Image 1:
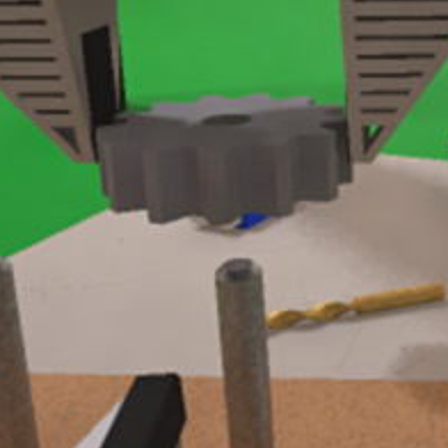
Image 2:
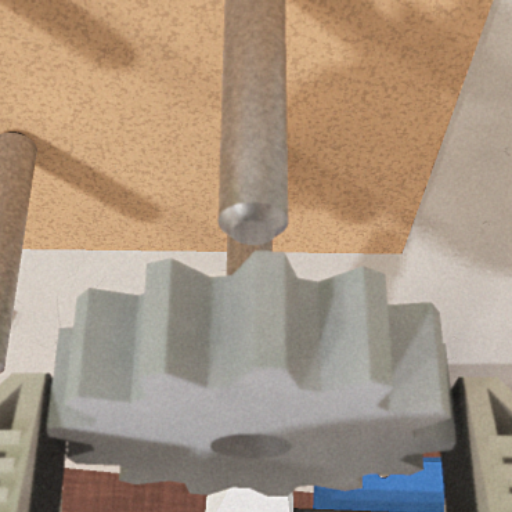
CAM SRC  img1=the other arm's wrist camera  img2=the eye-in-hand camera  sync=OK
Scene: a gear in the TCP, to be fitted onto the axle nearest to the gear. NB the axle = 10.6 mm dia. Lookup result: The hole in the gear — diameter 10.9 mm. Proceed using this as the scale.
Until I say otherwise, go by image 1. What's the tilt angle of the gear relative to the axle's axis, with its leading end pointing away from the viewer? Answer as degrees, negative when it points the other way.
-1

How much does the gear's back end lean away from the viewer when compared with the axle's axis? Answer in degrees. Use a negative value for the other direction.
1
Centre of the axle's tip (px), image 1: (237, 264)
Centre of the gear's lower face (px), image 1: (231, 182)
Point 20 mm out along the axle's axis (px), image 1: (231, 179)
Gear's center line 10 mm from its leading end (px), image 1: (228, 138)
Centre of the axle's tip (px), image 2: (253, 233)
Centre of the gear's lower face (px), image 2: (251, 350)
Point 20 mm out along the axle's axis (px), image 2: (252, 355)
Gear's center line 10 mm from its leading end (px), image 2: (251, 418)
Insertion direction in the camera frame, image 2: [0.02, -0.91, 0.42]
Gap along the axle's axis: 19.2 mm
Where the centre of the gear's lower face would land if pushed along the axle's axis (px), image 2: (252, 233)
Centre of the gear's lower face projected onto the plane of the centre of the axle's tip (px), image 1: (237, 264)

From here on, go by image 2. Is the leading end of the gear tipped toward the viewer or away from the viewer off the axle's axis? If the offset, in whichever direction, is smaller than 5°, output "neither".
neither
